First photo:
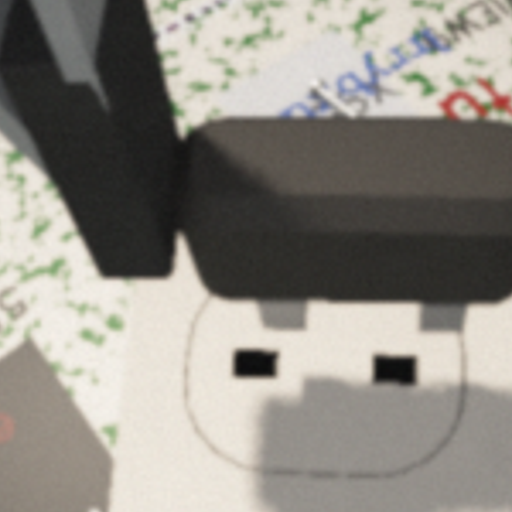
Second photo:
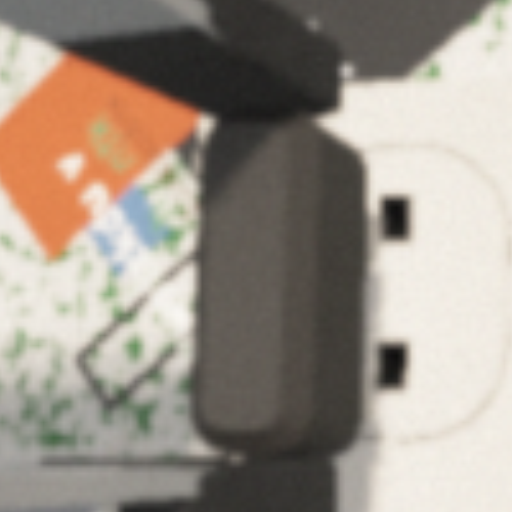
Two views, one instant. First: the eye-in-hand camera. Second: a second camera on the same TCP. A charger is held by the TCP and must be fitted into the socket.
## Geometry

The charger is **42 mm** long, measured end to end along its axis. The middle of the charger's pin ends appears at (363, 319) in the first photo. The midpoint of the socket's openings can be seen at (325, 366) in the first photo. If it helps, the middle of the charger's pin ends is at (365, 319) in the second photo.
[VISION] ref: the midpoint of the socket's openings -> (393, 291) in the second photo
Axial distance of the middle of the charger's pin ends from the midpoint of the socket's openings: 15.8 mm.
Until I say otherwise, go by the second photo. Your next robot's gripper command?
Tilt the charger's tail end 3° toward the bottom of the picture, pivoting on its leading end. Shift the charger 4.9 mm toward the top of the picture and 2.7 mm further from the camera. Then guide it straight in.
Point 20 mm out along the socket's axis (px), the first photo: (323, 315)
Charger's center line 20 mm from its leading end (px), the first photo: (360, 253)
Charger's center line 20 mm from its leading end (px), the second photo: (313, 300)
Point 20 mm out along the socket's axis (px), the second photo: (346, 277)
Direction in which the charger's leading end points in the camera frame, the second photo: [0.39, 0.07, 0.92]
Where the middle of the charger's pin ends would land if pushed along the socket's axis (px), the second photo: (401, 328)
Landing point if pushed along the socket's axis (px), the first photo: (360, 359)
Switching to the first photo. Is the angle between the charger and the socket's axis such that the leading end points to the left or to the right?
Right
